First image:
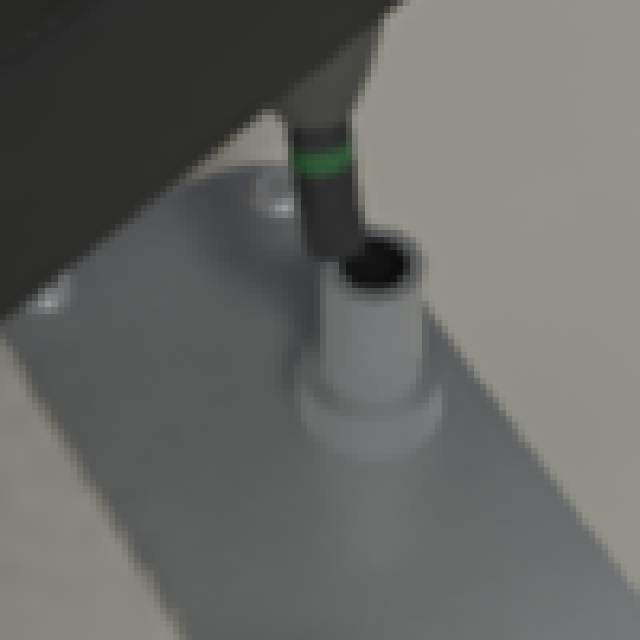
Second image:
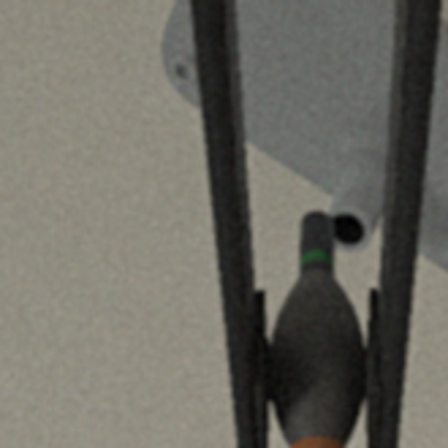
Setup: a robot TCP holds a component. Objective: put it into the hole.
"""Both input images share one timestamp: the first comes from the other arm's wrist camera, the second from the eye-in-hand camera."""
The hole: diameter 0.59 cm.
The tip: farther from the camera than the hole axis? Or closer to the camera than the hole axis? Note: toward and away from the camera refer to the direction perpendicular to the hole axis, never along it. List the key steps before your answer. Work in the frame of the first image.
The first image: tip at (334, 245), hole at (374, 263)
The second image: tip at (316, 222), hole at (347, 229)
Let g be the gap along the axis, d the offset away from the first image's camera, and s the offset to the right in the first image
s ≈ -3.2 mm
In the first image it looks 1.4 mm out along the axis: 0.64 g + 0.77 d + 0.01 s = 1.4
In the second image it looks -4.5 mm across the axis (right is positive): 0.78 d - 0.62 s = -4.5
Solving: g = 12.2 mm, d = -8.3 mm
Final answer: closer
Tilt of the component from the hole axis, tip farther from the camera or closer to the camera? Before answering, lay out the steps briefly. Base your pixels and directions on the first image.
Tip at (334, 245)
10 mm back along its center line: (319, 135)
If it were straight, that would be at (335, 160)
The difference has a component of 28.6 px farther from the camera
At about 9.82 px/mm, that's 28.6 / 9.82 = 2.9 mm
Its tail end leans asin(2.9 / 10) = 17° that way, so its tip points closer to the camera
Final answer: closer
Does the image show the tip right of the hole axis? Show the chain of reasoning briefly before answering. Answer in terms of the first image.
Tip at (334, 245), hole at (374, 263)
Gap along the axis ≈ 12.1 mm
Pushed straight in, it lands at (333, 342)
Its miss has a component of 39.3 px left
Scale that way ≈ 12.28 px/mm
Offset = 39.3 / 12.28 = 3.2 mm
Final answer: no
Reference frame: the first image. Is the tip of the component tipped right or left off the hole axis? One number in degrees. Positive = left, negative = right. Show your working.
Tip at (334, 245)
10 mm back along its center line: (319, 135)
If it were straight, that would be at (335, 160)
The difference has a component of 16.7 px left
At about 13.19 px/mm, that's 16.7 / 13.19 = 1.3 mm
Its tail end leans asin(1.3 / 10) = 7° that way, so its tip points right
Final answer: -7
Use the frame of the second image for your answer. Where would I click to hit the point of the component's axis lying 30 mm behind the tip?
(317, 383)
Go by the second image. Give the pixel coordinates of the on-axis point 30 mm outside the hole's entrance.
(295, 347)
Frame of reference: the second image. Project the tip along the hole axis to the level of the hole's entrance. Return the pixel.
(337, 177)
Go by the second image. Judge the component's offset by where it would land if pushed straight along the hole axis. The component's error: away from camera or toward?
Toward the camera.
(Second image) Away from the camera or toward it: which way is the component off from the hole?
toward
